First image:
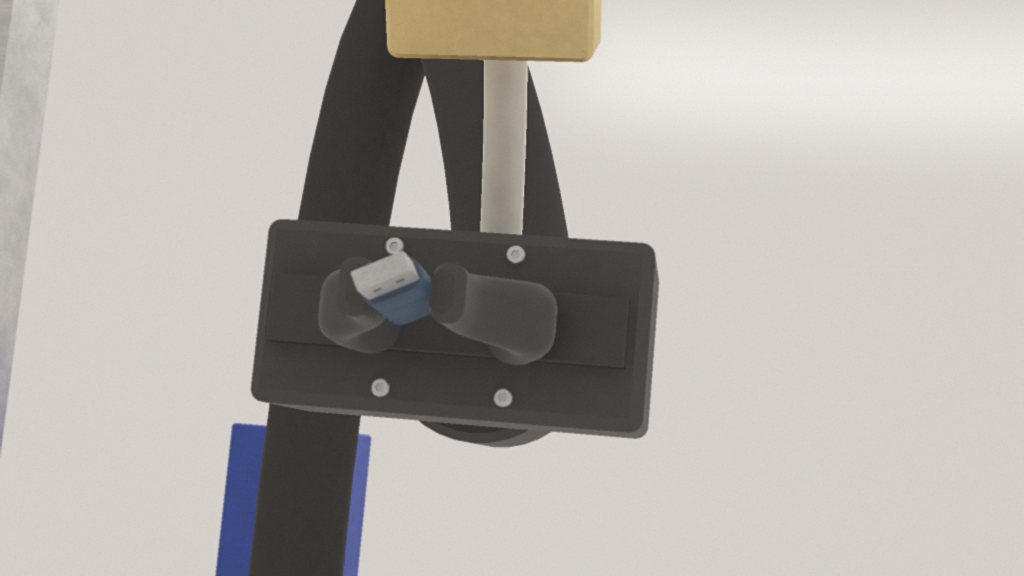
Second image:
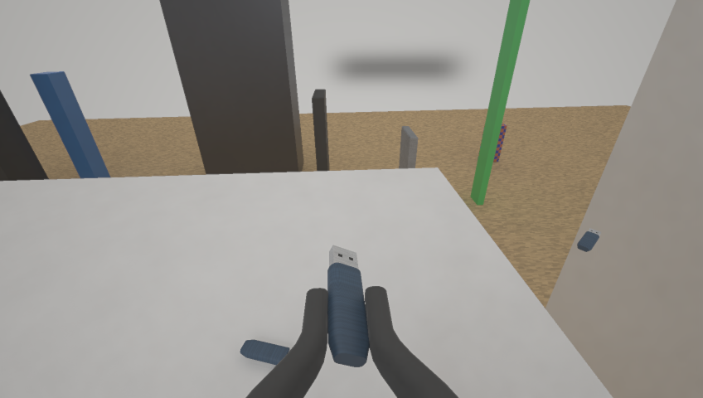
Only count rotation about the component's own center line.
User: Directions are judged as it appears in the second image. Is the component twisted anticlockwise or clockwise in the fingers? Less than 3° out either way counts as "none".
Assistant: Clockwise

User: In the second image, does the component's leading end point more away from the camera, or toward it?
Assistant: Away

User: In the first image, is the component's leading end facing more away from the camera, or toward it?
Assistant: Toward
